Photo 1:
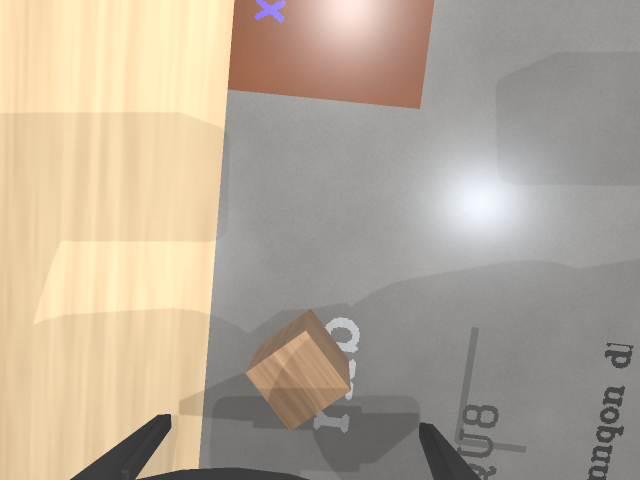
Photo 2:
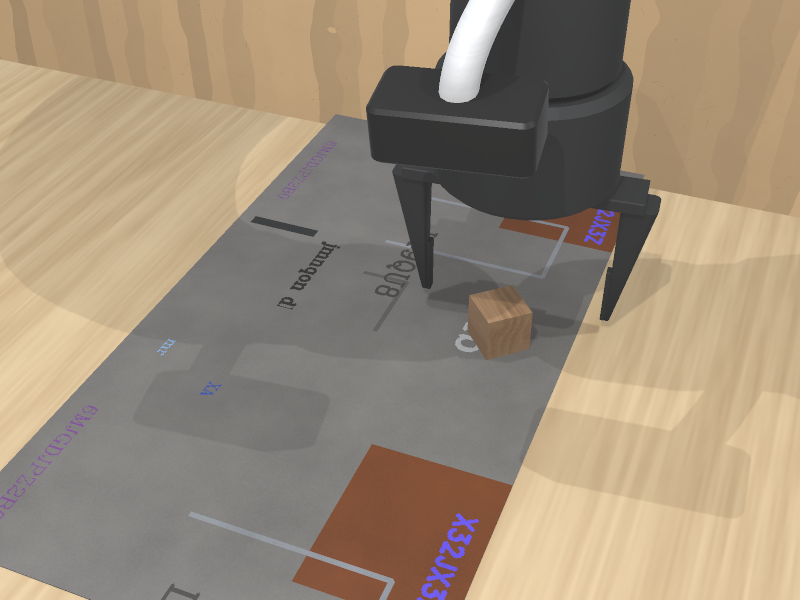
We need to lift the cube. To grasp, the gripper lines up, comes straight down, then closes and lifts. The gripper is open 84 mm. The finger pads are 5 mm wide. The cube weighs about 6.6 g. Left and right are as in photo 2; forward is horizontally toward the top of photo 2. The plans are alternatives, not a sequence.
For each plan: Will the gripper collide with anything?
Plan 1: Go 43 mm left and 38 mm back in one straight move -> No.
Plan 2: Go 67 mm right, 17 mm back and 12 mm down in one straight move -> Yes.
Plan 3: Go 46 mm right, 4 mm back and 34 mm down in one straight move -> Yes.
